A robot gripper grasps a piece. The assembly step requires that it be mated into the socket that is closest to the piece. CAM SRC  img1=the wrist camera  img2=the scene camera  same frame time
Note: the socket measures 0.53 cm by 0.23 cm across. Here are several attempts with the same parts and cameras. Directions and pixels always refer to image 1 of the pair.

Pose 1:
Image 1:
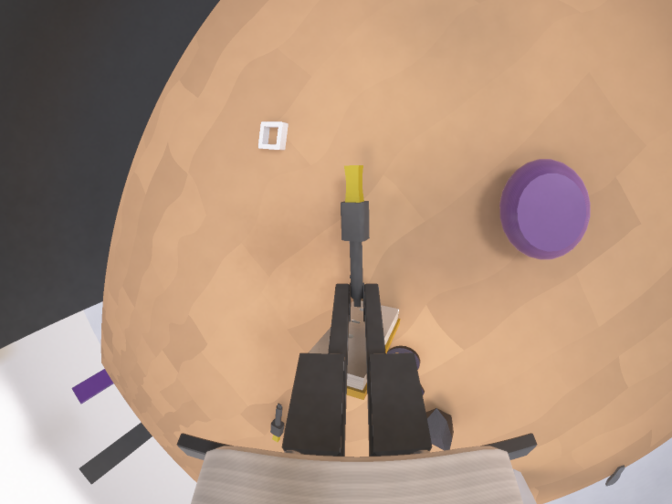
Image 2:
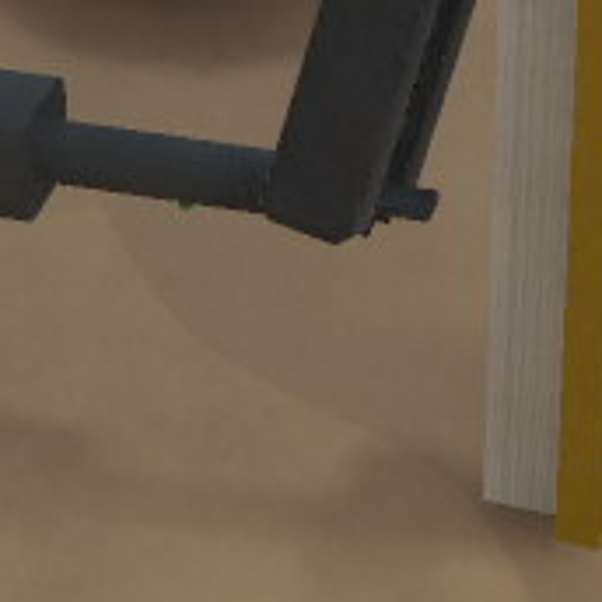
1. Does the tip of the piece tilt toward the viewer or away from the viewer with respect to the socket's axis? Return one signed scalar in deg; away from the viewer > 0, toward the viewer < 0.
-2

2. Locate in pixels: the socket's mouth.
(355, 321)

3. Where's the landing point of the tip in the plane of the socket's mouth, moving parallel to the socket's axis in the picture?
(356, 320)

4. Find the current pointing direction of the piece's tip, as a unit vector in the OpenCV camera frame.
[0.02, 0.97, 0.24]

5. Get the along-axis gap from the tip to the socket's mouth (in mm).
9.8

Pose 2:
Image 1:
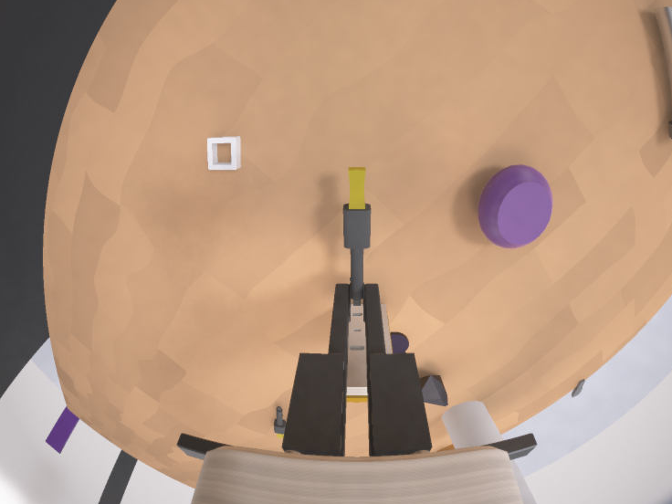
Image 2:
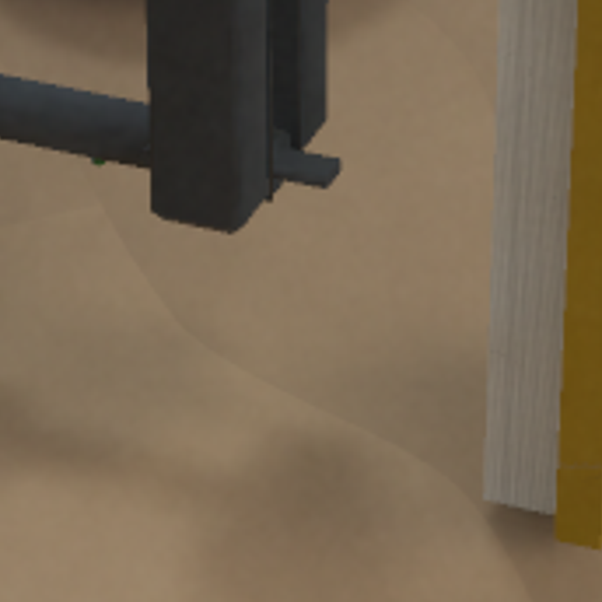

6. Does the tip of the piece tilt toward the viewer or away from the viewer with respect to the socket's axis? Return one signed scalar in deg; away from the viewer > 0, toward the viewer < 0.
0

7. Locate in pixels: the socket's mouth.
(356, 330)

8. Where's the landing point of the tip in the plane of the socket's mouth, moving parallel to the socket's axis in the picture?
(356, 330)

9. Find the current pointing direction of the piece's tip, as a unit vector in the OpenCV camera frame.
[0.00, 0.90, 0.43]

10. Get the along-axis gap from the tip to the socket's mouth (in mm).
20.3

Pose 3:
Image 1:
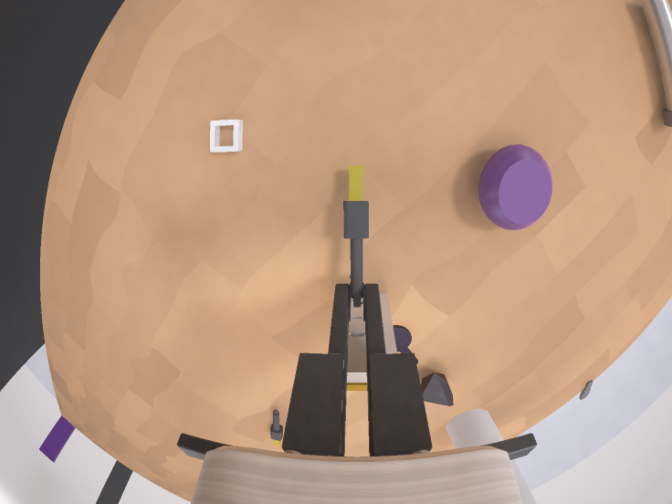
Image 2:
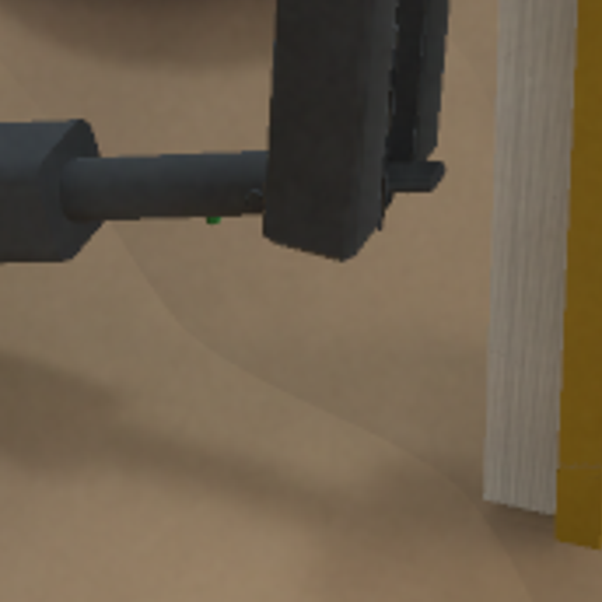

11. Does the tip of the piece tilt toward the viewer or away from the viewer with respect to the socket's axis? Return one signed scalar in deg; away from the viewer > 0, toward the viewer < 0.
-14

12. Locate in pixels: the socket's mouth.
(357, 317)

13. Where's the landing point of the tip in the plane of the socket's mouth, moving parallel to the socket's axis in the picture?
(357, 319)

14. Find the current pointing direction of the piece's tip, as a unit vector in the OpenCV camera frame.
[0.01, 0.99, 0.13]

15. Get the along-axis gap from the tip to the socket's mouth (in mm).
9.4

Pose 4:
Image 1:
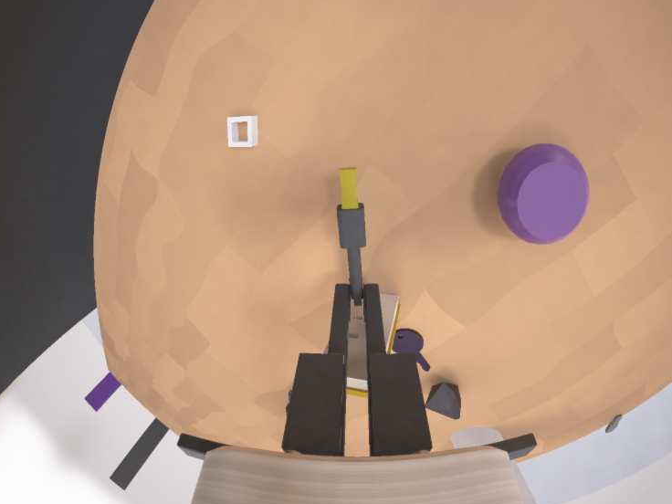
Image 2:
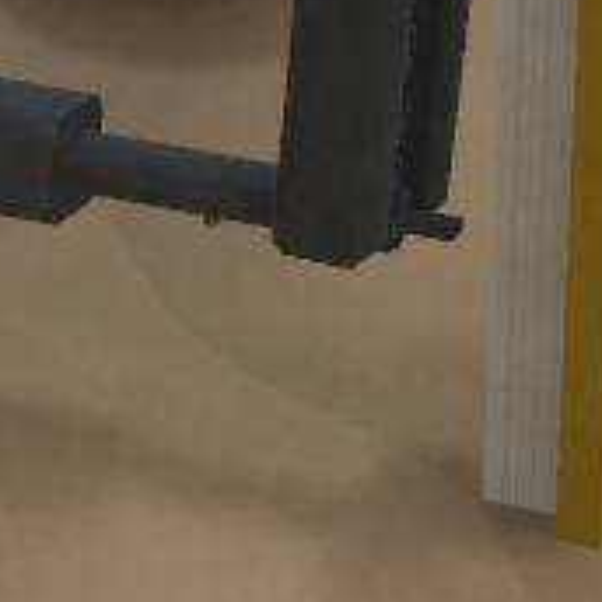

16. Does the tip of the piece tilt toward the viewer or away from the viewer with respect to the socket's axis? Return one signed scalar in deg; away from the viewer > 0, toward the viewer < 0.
-1

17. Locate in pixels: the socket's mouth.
(358, 317)

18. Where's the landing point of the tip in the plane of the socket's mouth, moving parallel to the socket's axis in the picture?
(358, 314)

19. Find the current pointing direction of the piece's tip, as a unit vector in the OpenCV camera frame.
[0.07, 0.91, 0.42]

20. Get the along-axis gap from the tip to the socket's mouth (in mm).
7.0

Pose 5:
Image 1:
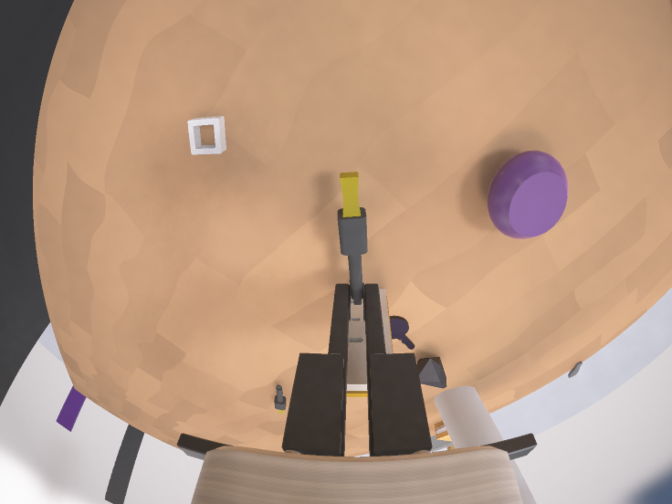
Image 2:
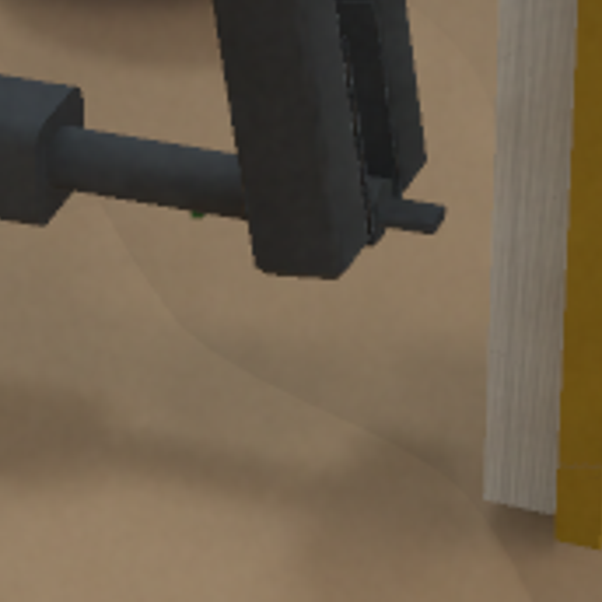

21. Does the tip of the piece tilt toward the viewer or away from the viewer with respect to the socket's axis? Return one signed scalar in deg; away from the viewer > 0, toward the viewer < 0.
0

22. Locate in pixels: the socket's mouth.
(355, 319)

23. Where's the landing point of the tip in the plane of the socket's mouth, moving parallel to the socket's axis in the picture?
(357, 314)

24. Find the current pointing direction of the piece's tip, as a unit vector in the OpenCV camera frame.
[0.05, 0.83, 0.55]

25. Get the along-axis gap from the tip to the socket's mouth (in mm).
9.7

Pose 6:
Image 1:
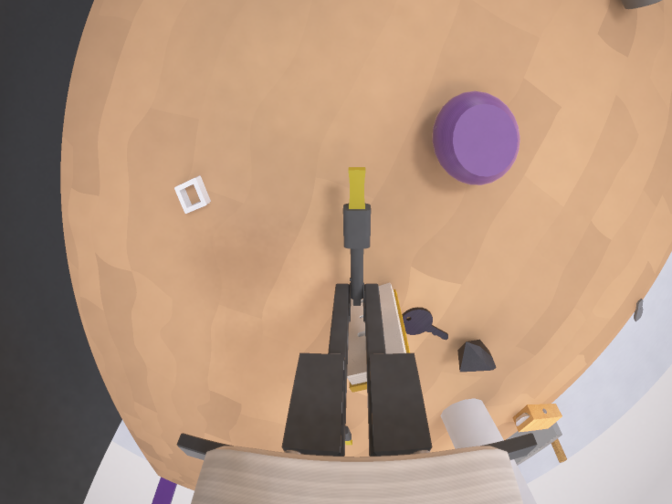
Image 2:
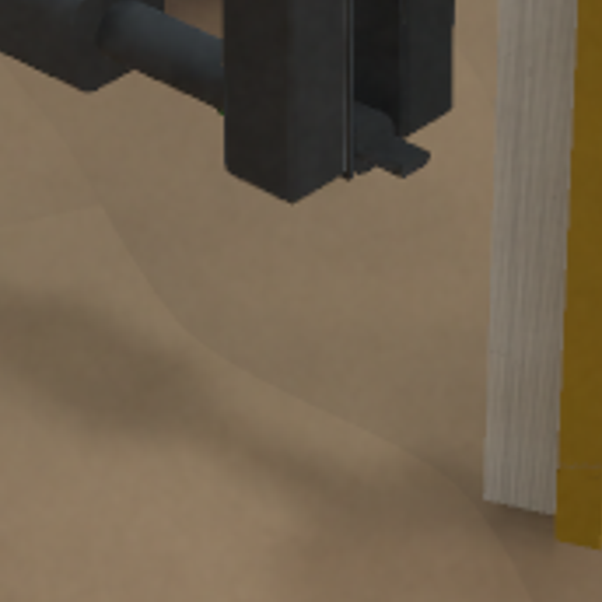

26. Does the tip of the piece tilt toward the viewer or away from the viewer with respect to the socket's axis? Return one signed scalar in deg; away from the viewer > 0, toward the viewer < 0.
6

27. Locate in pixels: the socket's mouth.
(363, 316)

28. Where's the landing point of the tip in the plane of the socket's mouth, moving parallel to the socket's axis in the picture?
(363, 319)

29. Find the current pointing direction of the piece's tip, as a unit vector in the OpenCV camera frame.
[0.00, 0.90, 0.43]

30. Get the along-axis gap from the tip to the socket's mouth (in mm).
11.7
